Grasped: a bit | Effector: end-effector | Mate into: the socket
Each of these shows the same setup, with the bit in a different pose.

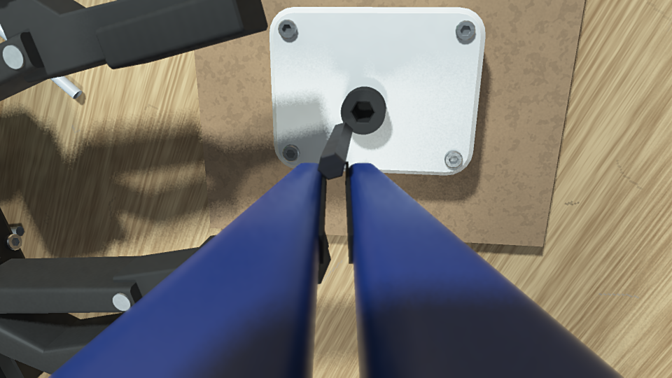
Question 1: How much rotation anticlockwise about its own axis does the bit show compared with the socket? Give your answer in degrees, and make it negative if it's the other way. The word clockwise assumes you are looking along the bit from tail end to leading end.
17

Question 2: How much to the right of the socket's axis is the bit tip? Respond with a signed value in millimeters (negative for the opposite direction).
-4

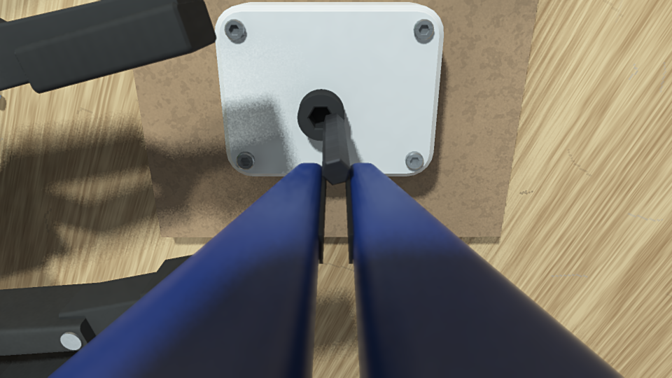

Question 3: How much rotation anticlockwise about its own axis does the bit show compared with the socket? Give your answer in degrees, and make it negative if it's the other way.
15

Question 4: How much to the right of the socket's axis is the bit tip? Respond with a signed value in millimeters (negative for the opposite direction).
3

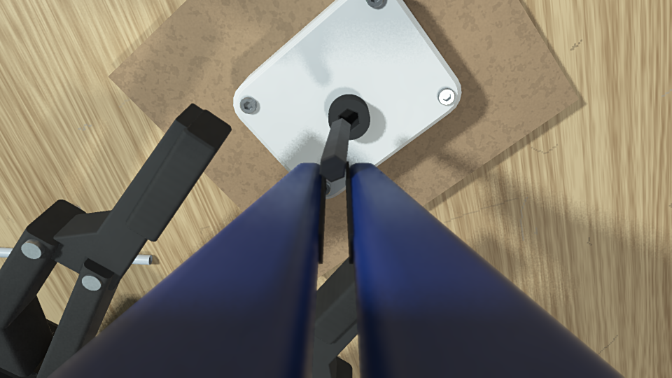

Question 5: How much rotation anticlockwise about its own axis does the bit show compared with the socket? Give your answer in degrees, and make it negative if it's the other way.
-15

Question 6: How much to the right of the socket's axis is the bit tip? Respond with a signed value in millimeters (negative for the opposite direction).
-2

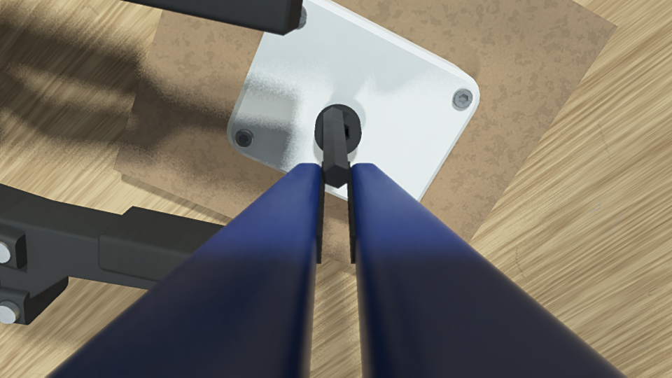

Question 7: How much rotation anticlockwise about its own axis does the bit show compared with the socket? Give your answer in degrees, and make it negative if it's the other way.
2

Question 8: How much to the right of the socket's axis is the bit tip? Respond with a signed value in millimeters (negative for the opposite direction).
-1

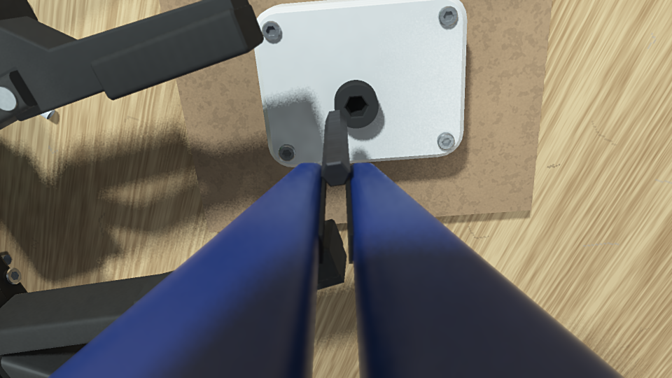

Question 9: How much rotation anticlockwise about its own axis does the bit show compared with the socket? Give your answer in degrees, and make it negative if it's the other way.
4

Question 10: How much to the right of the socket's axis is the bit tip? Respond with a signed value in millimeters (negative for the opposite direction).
-5

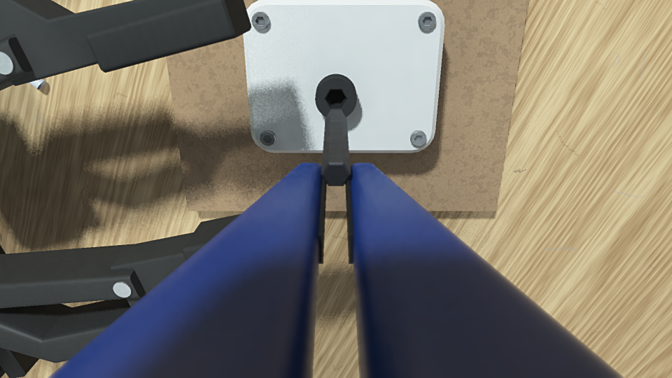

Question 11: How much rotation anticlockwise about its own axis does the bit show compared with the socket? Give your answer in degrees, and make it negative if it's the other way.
0

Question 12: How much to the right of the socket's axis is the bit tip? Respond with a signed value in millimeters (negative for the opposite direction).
0
